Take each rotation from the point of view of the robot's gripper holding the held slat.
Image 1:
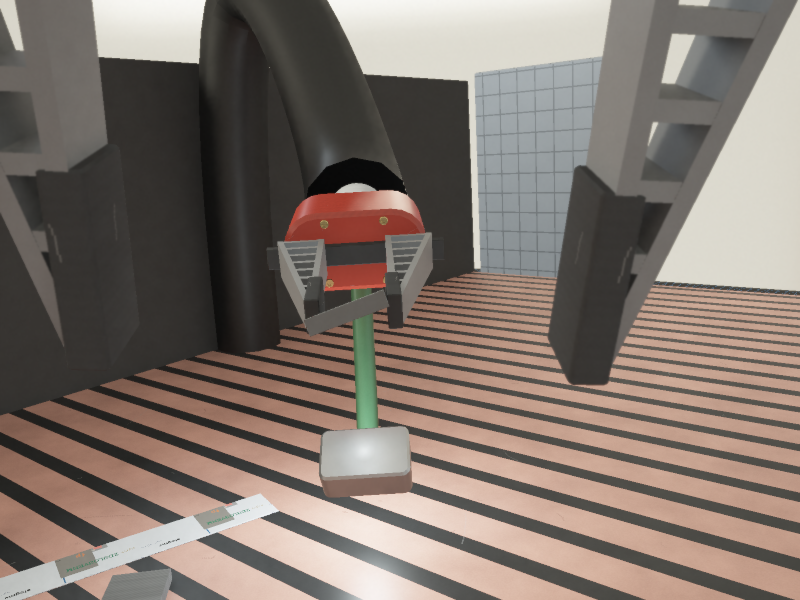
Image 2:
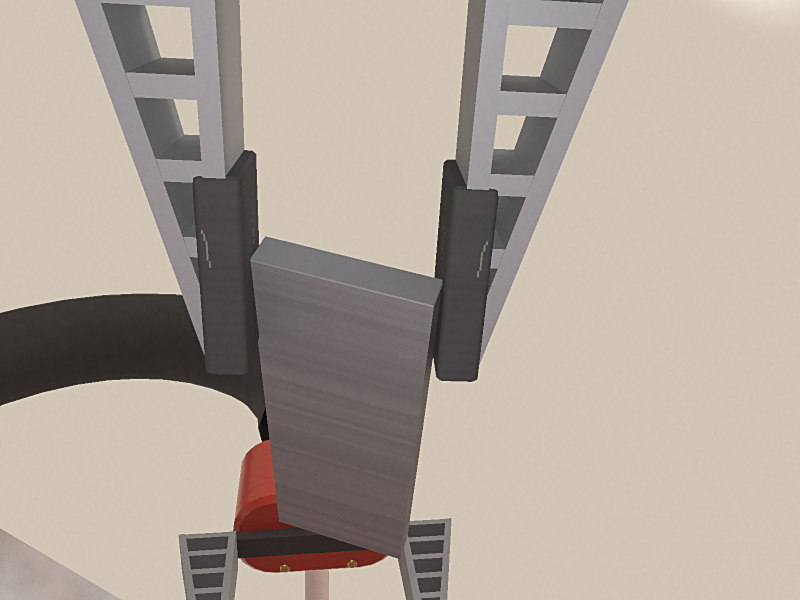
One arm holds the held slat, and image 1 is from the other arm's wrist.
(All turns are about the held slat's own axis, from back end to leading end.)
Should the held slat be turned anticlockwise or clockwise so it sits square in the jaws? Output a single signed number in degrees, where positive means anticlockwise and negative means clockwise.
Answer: 17.3
